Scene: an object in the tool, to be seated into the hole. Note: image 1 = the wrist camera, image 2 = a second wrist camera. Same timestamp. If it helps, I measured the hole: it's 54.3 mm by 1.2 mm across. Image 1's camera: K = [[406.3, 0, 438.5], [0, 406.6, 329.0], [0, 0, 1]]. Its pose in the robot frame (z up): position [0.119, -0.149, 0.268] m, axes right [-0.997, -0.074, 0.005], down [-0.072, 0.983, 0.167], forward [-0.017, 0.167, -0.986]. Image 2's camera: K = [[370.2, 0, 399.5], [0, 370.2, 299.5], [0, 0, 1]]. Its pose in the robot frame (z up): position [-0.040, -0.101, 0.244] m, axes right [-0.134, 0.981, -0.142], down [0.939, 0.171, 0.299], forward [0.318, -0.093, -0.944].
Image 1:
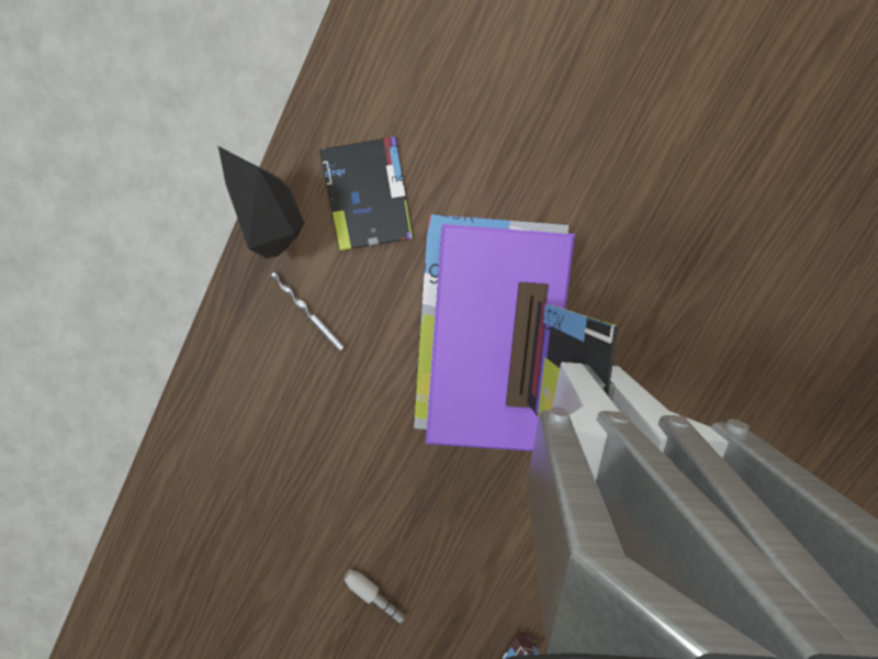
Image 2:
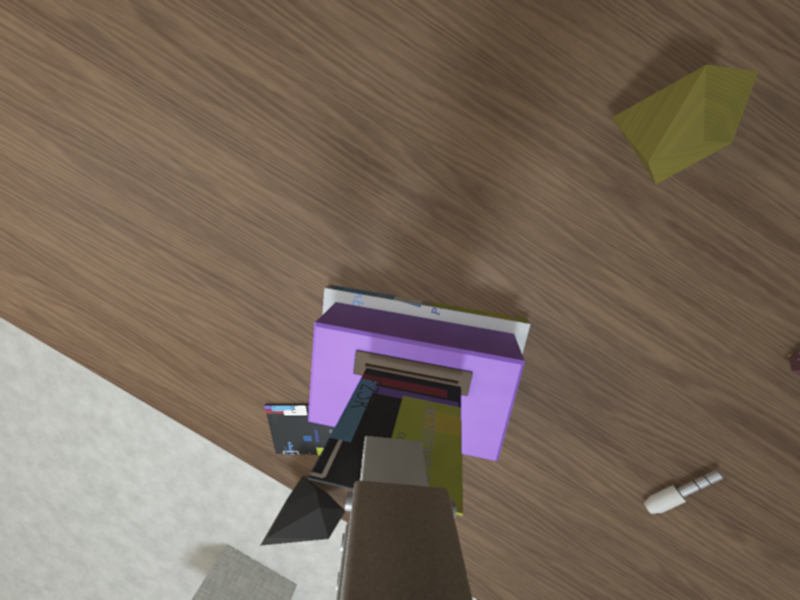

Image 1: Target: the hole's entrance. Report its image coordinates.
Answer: (526,346)
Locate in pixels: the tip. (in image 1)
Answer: (532,352)
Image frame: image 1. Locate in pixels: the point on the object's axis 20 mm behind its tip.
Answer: (544,361)
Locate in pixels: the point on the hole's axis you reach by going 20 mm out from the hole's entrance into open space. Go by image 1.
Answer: (535,355)
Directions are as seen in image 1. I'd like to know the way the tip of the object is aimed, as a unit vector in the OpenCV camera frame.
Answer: [-0.03, -0.16, 0.99]
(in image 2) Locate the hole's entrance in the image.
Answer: (411,373)
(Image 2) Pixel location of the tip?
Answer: (413,377)
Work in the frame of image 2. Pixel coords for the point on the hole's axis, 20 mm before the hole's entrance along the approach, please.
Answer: (407,391)
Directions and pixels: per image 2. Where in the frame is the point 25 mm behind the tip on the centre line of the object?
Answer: (407,401)
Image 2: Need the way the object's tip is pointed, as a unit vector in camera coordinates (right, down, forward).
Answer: [0.15, -0.27, 0.95]
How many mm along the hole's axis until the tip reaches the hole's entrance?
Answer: 7 mm
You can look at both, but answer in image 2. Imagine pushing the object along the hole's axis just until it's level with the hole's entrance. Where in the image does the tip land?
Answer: (414,371)
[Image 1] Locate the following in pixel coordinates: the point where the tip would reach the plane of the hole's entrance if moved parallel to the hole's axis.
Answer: (529,349)
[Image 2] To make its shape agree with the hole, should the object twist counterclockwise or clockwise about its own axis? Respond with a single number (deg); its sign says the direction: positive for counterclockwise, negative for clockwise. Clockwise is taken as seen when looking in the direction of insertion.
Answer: 0
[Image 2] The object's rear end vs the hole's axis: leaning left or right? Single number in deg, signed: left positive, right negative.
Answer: +1
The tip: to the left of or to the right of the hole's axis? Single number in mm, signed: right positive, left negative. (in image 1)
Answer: +2
